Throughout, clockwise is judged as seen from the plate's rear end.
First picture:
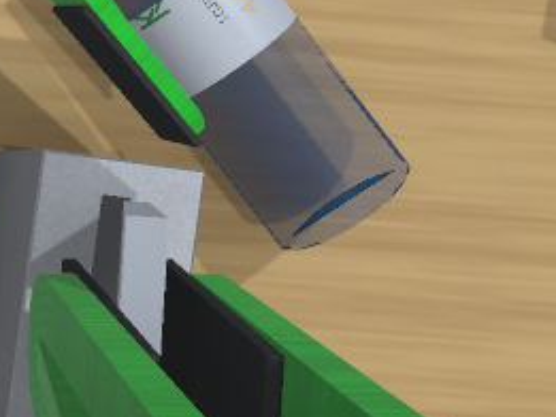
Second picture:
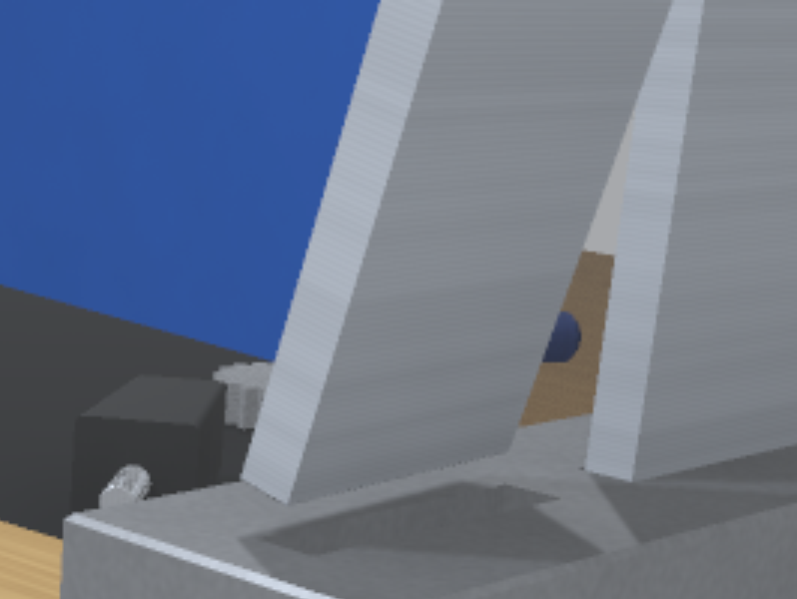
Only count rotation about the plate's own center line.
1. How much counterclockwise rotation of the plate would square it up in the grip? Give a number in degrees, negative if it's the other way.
4
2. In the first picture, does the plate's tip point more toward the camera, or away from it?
Away
